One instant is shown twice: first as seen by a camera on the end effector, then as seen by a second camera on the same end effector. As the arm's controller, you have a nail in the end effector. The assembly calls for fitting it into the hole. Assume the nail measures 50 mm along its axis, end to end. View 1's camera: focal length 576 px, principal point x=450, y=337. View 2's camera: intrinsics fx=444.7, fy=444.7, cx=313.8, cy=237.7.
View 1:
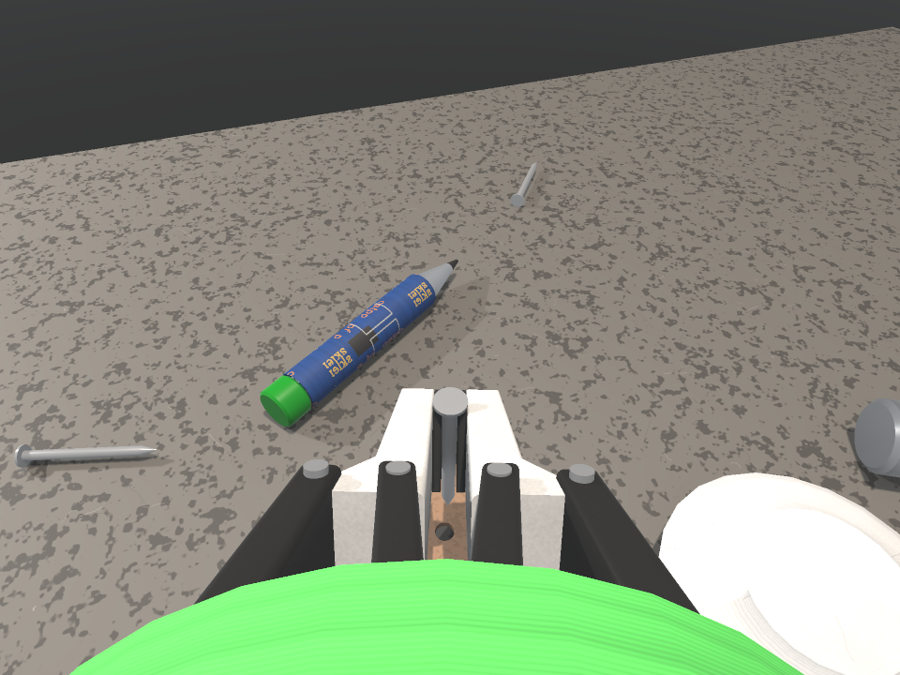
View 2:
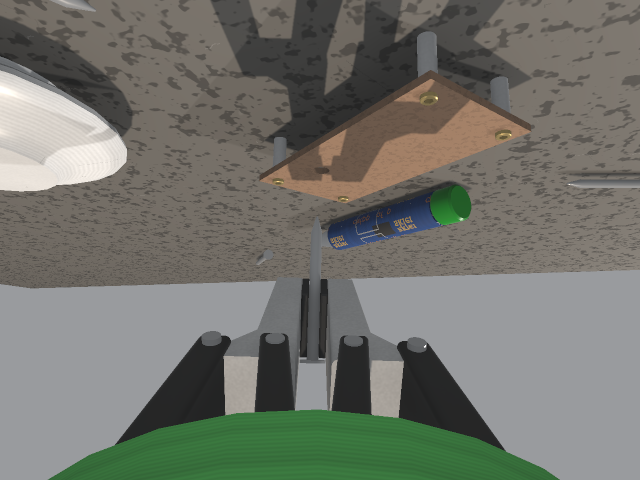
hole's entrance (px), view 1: x=444, y=531
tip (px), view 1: x=447, y=504
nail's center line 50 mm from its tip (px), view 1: x=450, y=401
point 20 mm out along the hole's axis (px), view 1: x=445, y=500
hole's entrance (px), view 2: x=320, y=170
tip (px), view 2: x=317, y=216
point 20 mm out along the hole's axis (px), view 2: x=319, y=223
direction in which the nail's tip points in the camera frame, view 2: [0.03, -0.97, 0.24]
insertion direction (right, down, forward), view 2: [0.03, -0.97, 0.24]
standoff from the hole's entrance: 1.76 cm
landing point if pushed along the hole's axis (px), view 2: x=318, y=170
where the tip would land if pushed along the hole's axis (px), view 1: x=447, y=531
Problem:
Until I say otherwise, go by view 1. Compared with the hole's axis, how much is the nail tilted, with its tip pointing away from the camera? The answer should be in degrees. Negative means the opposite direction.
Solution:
0
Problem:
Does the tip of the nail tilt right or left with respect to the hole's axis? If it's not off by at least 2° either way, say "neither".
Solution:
neither
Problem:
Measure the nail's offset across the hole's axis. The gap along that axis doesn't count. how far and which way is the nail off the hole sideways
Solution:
0.8 mm right
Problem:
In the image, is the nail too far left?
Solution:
No
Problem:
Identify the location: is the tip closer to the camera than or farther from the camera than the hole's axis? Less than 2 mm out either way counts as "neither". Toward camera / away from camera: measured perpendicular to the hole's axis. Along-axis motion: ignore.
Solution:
neither
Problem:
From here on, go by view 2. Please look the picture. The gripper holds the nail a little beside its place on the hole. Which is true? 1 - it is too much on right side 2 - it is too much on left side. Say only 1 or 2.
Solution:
2
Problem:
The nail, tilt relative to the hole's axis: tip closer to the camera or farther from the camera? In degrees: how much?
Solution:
0°
